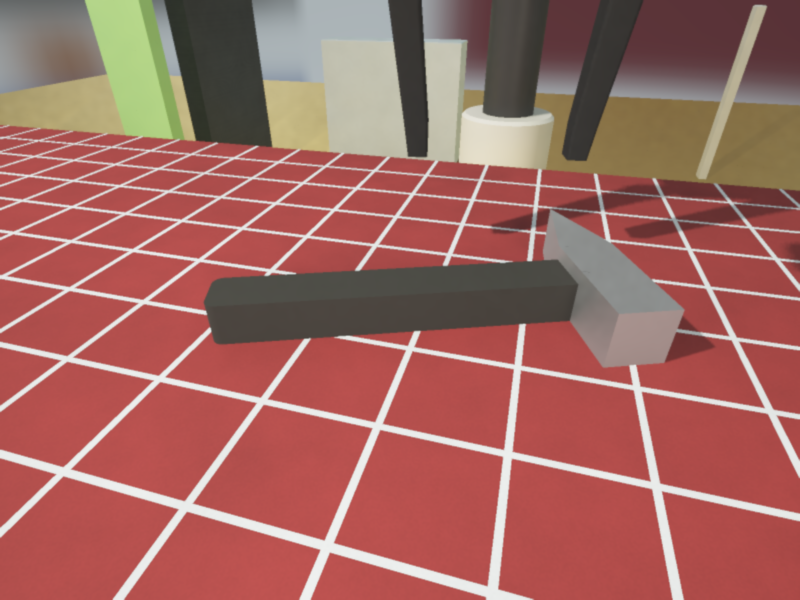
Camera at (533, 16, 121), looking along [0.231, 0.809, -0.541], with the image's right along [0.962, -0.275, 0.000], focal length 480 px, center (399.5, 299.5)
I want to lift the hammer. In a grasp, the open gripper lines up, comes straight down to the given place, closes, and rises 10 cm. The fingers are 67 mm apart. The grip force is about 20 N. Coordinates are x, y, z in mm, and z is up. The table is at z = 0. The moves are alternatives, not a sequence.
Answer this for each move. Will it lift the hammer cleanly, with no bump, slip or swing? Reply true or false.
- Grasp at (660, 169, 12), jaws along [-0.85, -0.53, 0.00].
true
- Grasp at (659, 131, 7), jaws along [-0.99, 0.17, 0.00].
true
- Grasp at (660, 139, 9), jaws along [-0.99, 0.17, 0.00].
true
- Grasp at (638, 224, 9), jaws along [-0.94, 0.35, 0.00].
false
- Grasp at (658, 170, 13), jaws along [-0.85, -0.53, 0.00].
true
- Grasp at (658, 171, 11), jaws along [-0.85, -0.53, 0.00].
true
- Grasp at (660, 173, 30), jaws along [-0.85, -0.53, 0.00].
false
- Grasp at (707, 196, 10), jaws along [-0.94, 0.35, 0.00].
false
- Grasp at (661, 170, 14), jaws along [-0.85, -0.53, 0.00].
true
